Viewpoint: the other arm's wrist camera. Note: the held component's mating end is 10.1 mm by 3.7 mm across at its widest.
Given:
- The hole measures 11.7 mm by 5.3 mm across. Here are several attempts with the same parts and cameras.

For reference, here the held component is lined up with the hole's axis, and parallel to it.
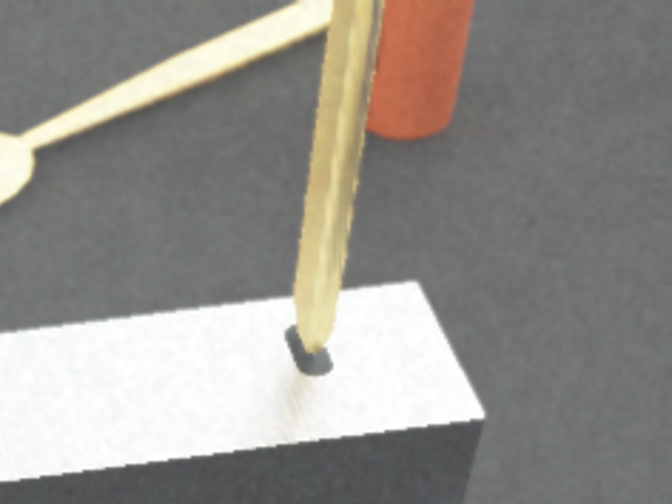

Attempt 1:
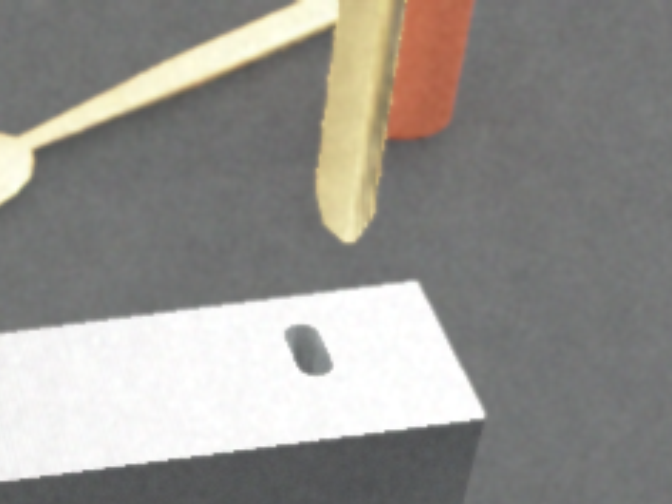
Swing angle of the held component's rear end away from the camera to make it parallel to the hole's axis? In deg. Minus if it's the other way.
-1

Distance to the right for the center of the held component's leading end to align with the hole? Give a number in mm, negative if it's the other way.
-1.9

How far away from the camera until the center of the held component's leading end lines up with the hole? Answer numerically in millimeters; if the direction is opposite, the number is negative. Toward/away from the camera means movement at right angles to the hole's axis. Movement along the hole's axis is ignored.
-0.7

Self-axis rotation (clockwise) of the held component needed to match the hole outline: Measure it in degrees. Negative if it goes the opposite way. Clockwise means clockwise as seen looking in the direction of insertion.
18
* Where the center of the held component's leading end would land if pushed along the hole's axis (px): (322,347)

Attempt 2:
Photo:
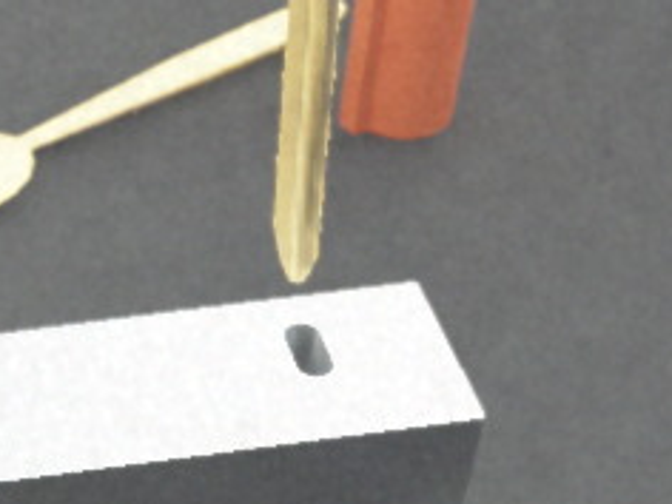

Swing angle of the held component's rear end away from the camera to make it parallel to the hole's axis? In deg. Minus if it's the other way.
1

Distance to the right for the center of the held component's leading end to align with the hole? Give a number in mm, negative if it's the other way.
3.4

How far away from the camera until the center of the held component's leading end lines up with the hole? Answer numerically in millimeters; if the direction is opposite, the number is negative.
8.5

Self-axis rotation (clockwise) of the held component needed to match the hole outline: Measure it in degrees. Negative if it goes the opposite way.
0
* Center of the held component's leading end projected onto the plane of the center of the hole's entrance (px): (277,386)

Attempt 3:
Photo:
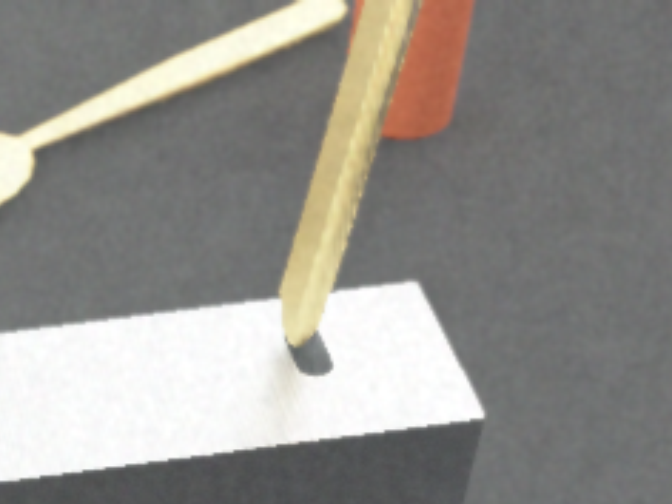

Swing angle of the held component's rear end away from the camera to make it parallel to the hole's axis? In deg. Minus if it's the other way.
-5

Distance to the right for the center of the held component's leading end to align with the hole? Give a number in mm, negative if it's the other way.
2.5

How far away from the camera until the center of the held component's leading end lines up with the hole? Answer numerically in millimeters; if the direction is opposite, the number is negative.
-1.2

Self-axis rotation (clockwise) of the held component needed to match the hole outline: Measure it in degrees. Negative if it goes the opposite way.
1
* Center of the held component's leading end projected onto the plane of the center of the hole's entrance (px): (290,342)

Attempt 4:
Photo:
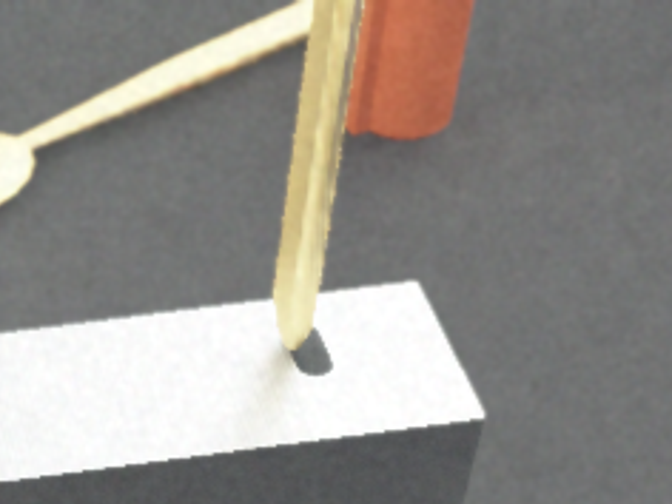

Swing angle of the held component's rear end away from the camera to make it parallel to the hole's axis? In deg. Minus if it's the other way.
-5

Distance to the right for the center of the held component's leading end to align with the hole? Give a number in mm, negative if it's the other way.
2.9

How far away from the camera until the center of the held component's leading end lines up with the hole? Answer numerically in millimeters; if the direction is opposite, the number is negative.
-1.0

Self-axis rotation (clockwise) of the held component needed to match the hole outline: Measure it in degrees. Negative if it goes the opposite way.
0
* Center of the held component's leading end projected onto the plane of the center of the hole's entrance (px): (288,343)

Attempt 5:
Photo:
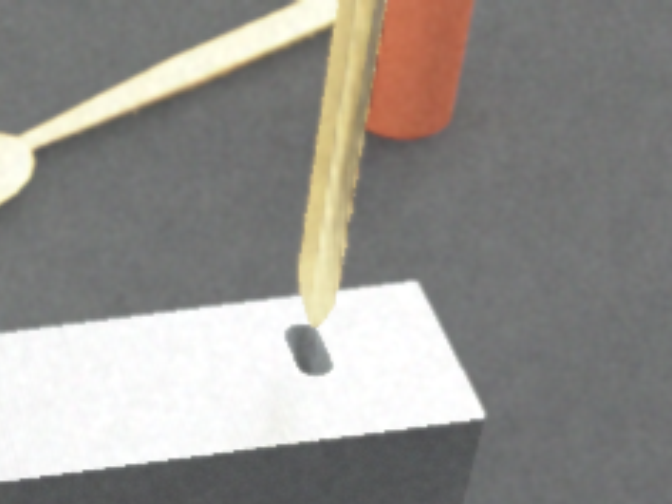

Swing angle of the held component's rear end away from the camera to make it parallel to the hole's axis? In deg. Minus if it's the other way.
2

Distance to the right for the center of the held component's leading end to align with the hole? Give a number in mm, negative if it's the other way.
0.1

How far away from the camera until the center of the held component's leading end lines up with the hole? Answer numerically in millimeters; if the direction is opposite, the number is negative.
-0.2

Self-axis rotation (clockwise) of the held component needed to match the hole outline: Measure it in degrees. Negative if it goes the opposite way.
-5
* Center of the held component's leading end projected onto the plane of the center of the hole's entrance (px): (307,348)

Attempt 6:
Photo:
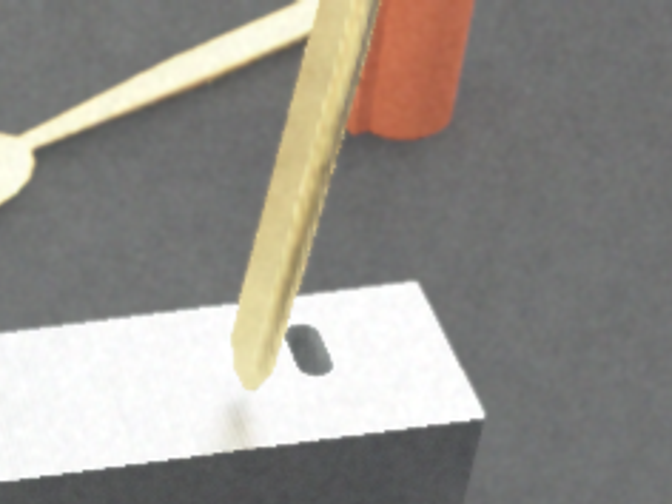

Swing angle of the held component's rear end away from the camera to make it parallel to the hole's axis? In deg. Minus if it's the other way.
-3

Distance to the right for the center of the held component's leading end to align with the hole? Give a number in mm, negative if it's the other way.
8.0

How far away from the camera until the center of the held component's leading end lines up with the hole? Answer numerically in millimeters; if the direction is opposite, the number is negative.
10.1

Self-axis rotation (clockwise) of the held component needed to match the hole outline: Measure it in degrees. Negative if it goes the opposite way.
6
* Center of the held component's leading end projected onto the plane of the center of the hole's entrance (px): (243,391)

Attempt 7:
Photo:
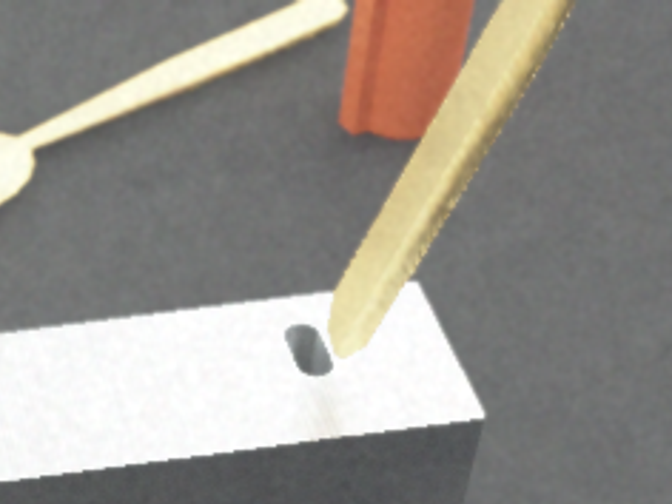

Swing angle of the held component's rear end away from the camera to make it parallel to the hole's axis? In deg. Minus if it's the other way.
5

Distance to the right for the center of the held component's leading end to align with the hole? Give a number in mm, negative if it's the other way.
-3.7

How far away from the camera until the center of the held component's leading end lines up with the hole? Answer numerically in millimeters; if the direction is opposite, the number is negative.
2.4

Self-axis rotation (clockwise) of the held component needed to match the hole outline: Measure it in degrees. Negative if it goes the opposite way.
-1
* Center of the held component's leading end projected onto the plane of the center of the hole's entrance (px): (333,363)
